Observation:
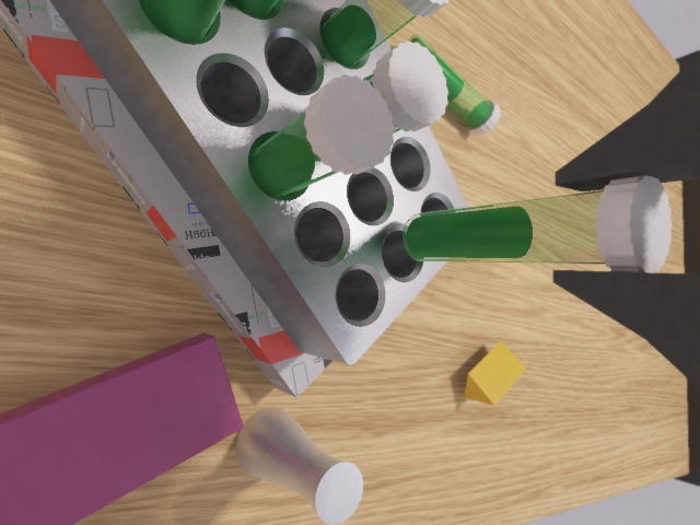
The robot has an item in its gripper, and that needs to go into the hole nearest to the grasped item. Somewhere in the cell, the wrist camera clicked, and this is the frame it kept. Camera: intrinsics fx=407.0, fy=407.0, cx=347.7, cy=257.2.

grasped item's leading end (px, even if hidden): (418, 237)
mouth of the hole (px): (403, 253)
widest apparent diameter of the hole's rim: 48 px
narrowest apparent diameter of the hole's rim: 35 px
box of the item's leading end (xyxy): [402, 216, 434, 258]
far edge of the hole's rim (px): (420, 251)
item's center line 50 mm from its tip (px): (534, 231)
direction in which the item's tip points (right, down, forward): [-0.55, 0.00, 0.83]
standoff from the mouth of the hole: 8.1 mm
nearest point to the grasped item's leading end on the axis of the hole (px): (417, 252)
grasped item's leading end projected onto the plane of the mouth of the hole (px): (404, 239)
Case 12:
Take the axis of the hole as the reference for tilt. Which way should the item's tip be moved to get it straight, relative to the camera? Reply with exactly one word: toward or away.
toward
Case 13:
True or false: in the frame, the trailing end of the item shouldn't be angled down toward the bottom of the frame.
True
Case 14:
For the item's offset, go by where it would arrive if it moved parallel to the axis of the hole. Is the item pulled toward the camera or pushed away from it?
pushed
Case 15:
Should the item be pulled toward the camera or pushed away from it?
pulled
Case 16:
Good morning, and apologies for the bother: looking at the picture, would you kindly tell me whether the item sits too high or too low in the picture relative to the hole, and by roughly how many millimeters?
Too high, by 5.8 mm
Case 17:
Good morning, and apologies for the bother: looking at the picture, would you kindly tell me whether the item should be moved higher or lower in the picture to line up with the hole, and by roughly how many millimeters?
Lower, by 5.8 mm
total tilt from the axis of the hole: 5°
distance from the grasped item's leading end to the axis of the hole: 6.0 mm
